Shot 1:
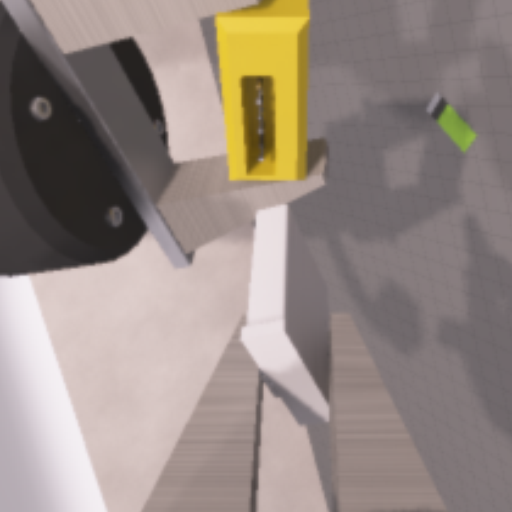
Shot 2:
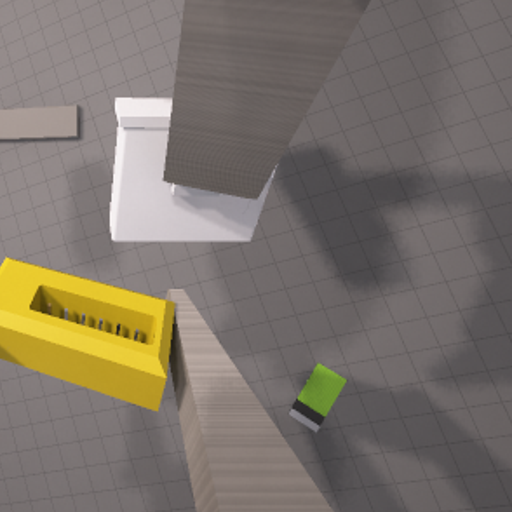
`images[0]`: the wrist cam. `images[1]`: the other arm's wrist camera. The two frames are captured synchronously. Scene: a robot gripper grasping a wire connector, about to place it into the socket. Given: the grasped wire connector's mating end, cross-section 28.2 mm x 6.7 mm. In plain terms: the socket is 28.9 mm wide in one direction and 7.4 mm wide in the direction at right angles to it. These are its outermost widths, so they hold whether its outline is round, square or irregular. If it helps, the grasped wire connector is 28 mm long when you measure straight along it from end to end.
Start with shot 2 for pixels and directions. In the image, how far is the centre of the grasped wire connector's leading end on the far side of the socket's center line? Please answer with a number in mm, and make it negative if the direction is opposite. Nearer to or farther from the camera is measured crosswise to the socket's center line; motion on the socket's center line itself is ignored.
7.2

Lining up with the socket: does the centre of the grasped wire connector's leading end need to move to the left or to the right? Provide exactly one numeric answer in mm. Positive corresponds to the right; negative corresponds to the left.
-15.6

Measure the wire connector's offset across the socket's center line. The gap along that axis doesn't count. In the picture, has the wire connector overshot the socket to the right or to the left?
It has overshot to the right.

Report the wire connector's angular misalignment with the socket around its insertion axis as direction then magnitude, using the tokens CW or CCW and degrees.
CCW 19

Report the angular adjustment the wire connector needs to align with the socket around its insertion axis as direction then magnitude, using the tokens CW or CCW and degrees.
CW 19

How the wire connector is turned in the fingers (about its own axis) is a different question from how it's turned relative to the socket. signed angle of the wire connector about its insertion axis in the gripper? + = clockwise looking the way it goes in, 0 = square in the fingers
-19°
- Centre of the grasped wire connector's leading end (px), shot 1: [294, 251]
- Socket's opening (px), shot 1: [259, 129]
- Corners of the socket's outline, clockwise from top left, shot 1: [239, 75], [274, 75], [276, 175], [246, 175]
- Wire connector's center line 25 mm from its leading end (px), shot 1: [292, 364]
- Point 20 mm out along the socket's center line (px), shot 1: [253, 190]
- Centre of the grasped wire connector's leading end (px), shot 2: [178, 230]
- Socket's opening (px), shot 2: [92, 312]
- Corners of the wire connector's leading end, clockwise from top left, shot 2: [108, 219], [239, 219], [251, 242], [112, 242]
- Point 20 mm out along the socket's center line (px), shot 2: [97, 250]
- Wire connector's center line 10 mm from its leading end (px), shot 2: [186, 192]
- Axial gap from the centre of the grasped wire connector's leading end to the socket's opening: 22.8 mm
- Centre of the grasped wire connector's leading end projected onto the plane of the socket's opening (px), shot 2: [162, 301]
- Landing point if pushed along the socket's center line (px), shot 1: [295, 177]
